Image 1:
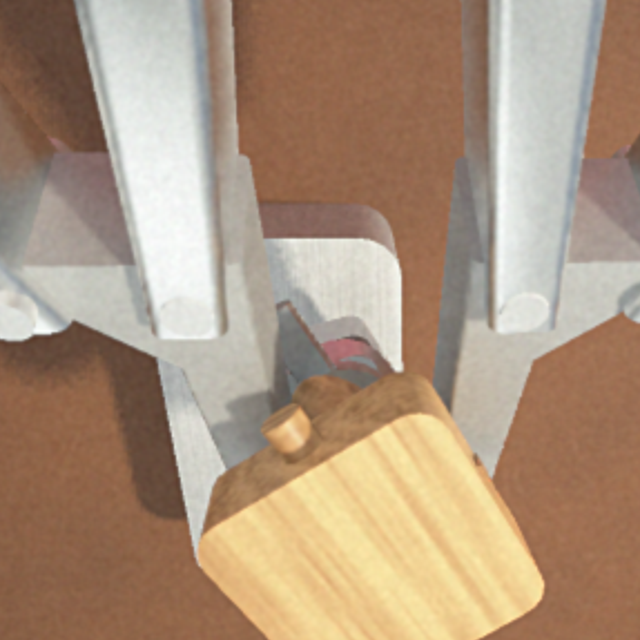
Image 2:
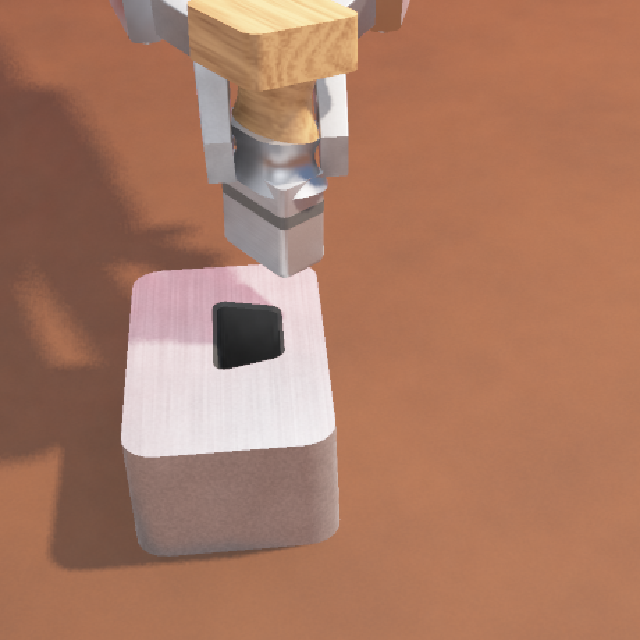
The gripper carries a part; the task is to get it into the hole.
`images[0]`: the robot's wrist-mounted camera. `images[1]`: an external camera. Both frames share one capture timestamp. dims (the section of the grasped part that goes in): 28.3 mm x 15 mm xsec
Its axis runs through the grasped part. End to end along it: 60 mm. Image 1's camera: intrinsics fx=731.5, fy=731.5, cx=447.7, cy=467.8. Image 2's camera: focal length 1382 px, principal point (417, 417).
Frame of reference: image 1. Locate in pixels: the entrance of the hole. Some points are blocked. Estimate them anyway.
(312, 399)
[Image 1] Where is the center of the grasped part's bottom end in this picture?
(353, 380)
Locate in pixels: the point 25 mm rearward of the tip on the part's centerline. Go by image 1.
(361, 438)
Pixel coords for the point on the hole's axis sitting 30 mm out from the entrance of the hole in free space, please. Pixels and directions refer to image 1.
(305, 476)
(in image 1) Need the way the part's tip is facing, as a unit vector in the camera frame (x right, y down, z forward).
[-0.16, -0.46, 0.87]
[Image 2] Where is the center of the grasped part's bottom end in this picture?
(277, 251)
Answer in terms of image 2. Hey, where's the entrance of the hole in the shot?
(248, 332)
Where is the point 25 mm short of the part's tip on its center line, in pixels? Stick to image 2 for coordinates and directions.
(275, 155)
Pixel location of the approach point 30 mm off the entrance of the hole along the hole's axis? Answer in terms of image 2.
(238, 225)
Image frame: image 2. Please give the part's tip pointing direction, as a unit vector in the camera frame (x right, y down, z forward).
[-0.03, 0.84, 0.54]
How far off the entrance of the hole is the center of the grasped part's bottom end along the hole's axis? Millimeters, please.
16 mm
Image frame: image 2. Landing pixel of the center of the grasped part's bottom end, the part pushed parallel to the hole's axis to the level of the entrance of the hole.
(281, 305)
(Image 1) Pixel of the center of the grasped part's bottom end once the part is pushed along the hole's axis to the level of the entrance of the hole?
(352, 346)
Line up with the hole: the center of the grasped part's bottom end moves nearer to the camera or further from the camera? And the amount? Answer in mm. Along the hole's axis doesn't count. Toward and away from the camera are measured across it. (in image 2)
11 mm nearer
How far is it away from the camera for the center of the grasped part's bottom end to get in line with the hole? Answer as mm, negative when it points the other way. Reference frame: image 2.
-11
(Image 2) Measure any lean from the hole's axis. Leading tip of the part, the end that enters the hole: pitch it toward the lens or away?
Away
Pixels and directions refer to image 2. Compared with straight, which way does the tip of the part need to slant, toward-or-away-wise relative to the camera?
Away from the camera
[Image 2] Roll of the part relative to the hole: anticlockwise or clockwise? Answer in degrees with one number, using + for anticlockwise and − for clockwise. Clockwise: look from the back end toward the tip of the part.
30
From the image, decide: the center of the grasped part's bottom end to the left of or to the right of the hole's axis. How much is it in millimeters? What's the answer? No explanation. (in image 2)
9 mm right
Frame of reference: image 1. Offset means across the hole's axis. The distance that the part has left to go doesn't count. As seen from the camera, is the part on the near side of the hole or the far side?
near
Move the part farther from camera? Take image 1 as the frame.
Yes
